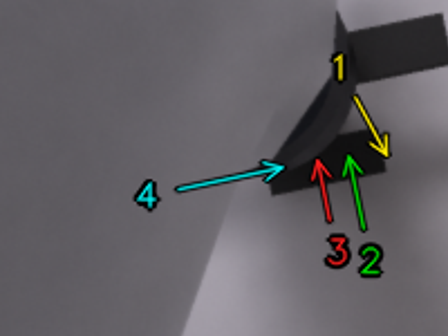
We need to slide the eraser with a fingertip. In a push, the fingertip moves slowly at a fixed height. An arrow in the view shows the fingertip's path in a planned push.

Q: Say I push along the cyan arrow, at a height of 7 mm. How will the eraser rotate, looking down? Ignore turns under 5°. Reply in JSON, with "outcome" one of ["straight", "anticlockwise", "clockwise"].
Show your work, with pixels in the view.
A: The push goes from (177, 189) to (282, 167).
In the view, it goes mostly right.
The center of mass is at (325, 161).
The push's line passes through the center of mass.
Pushing right, through the center of mass, slides it with almost no turn.
Answer: {"outcome": "straight"}
